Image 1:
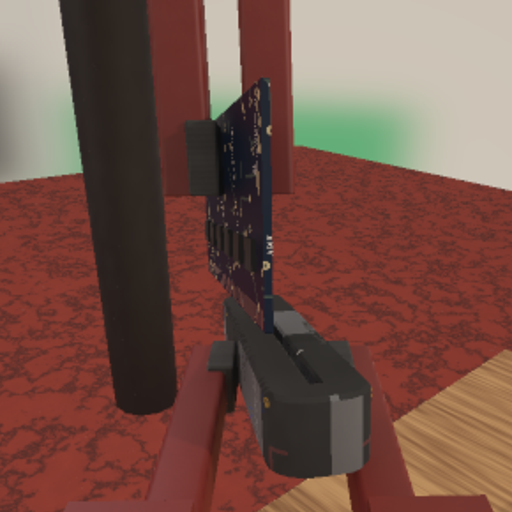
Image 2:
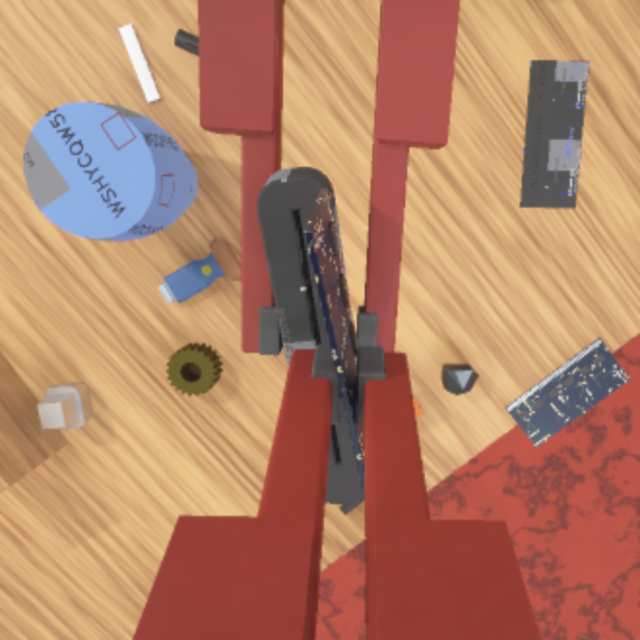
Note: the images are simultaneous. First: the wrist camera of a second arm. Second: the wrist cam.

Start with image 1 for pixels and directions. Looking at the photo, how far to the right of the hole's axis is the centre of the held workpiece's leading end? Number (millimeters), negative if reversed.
-11
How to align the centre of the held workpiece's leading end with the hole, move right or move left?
right
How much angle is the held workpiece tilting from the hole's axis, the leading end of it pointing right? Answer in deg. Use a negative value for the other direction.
-2
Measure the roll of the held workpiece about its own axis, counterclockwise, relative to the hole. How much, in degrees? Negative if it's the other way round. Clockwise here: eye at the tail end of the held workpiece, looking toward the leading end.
+3
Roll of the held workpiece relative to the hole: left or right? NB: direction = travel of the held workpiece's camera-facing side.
right
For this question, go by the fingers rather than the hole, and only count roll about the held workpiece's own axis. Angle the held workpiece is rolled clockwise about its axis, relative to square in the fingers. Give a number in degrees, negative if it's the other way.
-12
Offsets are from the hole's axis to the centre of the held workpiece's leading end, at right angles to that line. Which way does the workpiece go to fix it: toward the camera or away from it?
Away from the camera, 9 mm.
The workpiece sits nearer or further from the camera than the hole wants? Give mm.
Nearer, 9 mm.
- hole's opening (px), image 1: (277,332)
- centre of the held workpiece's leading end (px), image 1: (231,293)
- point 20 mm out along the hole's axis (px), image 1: (275,257)
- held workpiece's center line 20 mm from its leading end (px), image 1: (229,209)
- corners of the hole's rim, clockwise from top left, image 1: (254,303), (259,303), (317,379), (308,380)
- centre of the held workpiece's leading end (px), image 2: (354,339)
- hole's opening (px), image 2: (319,349)
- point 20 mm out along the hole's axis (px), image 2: (315,380)
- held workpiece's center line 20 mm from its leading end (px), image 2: (352,371)
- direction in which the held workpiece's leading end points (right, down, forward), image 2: [-0.01, -0.46, 0.89]
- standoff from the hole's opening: 12 mm
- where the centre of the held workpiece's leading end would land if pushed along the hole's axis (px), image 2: (354,322)
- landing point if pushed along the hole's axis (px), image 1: (234,342)
